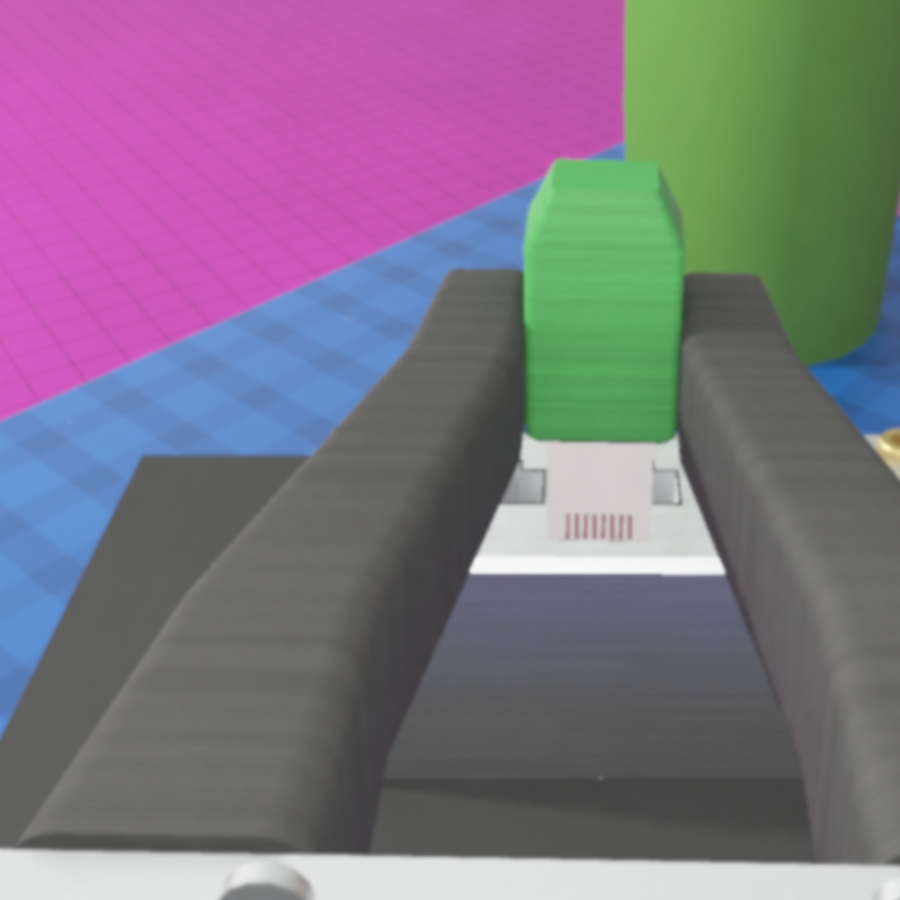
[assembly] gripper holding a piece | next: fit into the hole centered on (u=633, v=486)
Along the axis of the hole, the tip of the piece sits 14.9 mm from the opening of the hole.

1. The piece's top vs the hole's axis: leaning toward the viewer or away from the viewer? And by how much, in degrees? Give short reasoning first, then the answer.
If it were straight, the piece would be seen about 52° from end-on
It's seen about 52° from end-on
Its top leans 52 - 52 = 0°
So: 0°

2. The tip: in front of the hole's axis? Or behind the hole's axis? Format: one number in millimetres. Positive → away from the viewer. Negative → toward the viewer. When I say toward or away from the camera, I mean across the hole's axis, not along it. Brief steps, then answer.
Tip at (599, 524), hole at (633, 486)
Gap along the axis ≈ 14.9 mm
Pushed straight in, it lands at (597, 624)
Its miss has a component of 138.2 px toward the viewer
Scale that way ≈ 5.03 px/mm
Offset = 138.2 / 5.03 = 27.5 mm
So: -27.5

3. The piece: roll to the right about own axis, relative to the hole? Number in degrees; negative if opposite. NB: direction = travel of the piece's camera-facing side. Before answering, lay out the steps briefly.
Across its tip, its midline runs from (548, 523) to (649, 525)
Matched to the hole, that would run from (548, 524) to (649, 524)
So it's rolled about 1° to the left
So: -1

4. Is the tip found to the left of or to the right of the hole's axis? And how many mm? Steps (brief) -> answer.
Tip at (599, 524), hole at (633, 486)
Gap along the axis ≈ 14.9 mm
Pushed straight in, it lands at (597, 624)
Its miss has a component of 32.3 px to the left
Scale that way ≈ 7.74 px/mm
Offset = 32.3 / 7.74 = 4.2 mm
So: Left, 4.2 mm

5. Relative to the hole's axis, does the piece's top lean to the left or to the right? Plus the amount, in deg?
0°

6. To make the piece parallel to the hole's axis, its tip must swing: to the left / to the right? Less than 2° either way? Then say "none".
none
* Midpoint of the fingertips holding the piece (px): (602, 331)
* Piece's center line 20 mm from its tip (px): (601, 376)
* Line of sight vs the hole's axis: 54°
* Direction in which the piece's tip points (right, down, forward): [-0.02, 0.91, 0.41]
